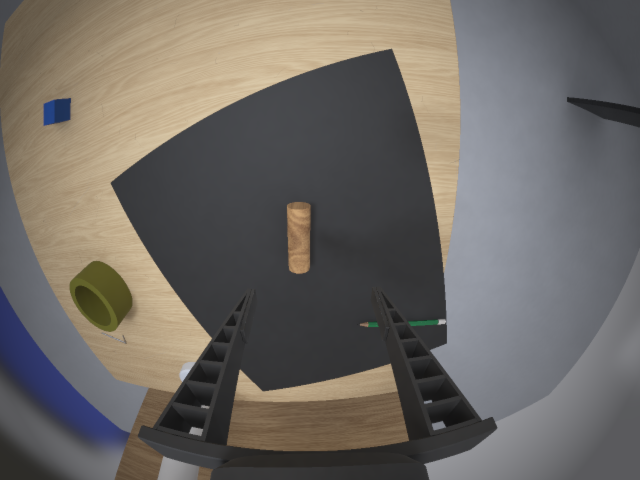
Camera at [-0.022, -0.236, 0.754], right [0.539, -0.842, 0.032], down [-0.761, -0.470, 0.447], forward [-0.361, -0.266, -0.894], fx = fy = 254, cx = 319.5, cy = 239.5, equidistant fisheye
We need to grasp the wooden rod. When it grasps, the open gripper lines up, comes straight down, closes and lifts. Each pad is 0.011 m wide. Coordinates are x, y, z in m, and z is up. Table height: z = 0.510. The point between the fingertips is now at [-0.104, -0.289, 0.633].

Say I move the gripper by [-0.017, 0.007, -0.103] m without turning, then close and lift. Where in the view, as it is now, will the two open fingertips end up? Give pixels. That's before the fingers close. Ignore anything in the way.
[262, 237] and [333, 236]

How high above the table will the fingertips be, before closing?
0.020 m

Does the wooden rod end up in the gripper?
No
